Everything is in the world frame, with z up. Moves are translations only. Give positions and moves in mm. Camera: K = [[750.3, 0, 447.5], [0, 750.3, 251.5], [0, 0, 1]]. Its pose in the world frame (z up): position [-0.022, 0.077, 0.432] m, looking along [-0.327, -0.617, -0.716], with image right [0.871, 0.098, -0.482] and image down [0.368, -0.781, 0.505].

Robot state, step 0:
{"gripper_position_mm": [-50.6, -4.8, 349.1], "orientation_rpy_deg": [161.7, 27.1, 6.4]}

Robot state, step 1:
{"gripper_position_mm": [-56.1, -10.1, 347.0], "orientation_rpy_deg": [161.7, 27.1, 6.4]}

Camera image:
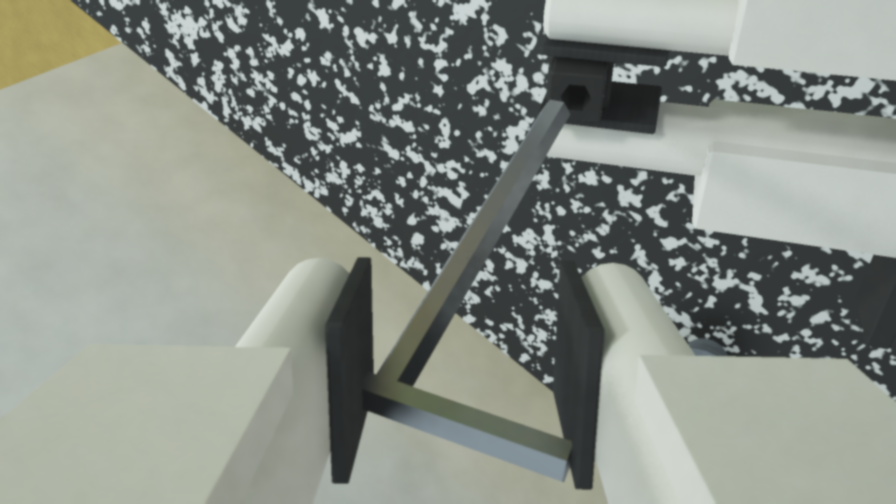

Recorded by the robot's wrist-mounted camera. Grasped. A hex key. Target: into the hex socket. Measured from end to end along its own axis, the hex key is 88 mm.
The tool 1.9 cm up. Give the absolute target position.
[-56.1, -10.1, 366.0]
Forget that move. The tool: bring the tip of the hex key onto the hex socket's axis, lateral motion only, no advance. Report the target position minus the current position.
[3.4, 0.3, -1.0]
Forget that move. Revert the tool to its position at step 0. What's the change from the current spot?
[5.5, 5.3, 2.1]
